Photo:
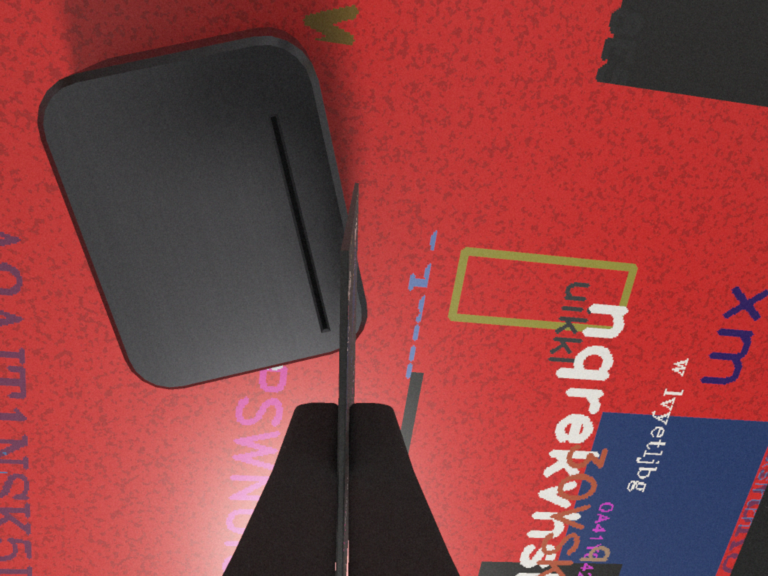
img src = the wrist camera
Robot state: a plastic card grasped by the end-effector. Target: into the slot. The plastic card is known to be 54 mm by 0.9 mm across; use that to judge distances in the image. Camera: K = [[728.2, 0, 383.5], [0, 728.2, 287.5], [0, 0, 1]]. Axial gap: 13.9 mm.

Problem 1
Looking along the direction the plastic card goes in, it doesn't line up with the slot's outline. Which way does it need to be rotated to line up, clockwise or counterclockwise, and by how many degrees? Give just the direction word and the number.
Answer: counterclockwise 13
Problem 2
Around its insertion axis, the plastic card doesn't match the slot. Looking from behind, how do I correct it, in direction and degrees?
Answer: Counter-clockwise by 13°
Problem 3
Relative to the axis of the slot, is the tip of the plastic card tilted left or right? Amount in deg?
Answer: 5° right
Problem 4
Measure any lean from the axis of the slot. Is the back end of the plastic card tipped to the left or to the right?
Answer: left
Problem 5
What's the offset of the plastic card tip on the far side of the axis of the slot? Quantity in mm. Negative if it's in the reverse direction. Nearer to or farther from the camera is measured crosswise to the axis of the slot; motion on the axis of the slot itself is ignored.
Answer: 14.5
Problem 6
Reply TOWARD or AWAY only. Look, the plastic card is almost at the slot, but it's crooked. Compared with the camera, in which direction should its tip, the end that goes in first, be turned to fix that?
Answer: TOWARD
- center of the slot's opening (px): [300, 230]
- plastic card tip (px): [354, 301]
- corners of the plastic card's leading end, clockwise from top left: [354, 188], [358, 189], [354, 406], [350, 405]
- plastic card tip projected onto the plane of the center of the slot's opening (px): [348, 278]
